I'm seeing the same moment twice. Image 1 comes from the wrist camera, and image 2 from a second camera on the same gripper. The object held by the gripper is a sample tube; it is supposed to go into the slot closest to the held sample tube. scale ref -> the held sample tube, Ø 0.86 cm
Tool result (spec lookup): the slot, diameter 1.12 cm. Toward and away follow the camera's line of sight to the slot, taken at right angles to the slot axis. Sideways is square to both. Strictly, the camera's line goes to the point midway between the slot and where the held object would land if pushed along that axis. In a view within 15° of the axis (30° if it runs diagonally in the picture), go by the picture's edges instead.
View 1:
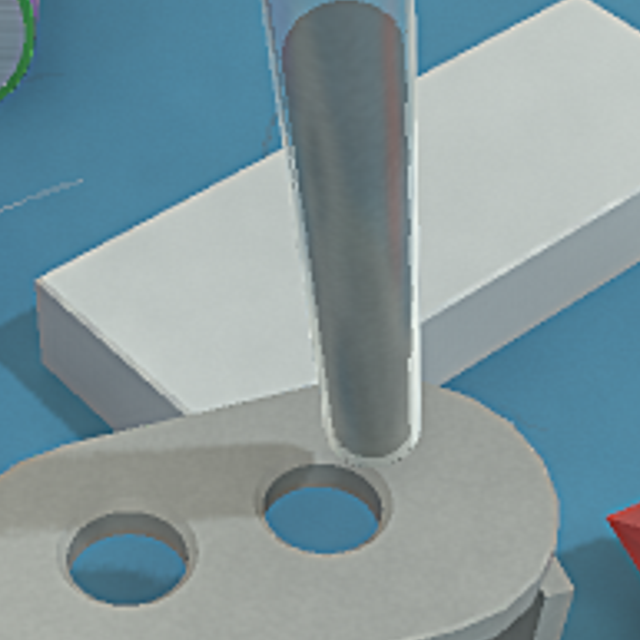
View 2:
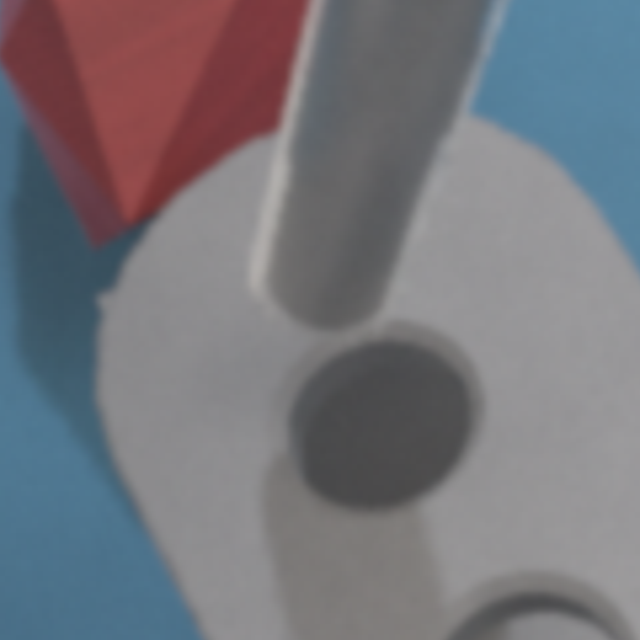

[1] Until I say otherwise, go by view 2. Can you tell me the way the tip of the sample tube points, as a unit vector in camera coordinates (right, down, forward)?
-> [-0.18, 0.25, 0.95]
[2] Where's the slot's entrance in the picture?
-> (375, 417)
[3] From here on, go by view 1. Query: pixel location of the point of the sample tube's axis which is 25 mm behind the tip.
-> (362, 292)
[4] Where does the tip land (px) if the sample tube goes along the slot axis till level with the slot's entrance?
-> (363, 500)
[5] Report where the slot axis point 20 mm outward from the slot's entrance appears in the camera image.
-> (339, 341)
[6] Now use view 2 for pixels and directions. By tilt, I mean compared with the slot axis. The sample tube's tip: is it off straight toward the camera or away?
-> Away, by 14°.
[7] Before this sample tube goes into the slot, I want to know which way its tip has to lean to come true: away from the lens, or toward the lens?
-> Toward the lens
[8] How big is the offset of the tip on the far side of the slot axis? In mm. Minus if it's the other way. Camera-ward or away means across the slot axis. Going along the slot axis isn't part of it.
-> 4
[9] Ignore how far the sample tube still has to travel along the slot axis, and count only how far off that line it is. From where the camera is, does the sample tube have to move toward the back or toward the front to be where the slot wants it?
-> front
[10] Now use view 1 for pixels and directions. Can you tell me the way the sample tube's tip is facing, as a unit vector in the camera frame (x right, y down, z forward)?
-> [0.13, 0.24, 0.96]
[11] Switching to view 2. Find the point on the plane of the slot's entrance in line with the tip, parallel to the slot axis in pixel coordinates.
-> (365, 362)
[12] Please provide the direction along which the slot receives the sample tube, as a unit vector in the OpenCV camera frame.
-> [0.19, 0.33, 0.92]
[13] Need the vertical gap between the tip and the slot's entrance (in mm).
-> 10
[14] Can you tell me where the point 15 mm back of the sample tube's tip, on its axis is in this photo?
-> (359, 163)
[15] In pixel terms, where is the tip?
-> (324, 283)
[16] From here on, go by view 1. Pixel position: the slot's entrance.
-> (323, 501)
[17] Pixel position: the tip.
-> (373, 427)
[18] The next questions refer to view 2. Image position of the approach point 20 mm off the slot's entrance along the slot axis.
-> (287, 248)
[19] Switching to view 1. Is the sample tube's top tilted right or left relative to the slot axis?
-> Left
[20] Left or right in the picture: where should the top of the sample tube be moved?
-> Right
